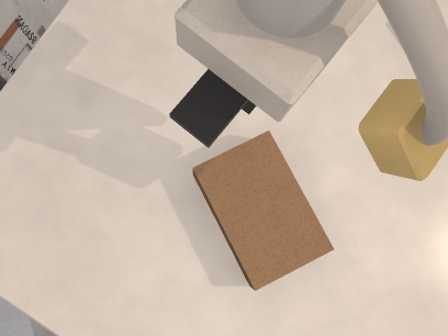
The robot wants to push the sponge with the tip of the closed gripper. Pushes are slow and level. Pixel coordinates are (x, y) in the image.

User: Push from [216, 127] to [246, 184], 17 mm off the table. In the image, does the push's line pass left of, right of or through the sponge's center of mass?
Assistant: Through it

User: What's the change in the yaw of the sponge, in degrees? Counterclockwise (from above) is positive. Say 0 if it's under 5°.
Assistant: 0
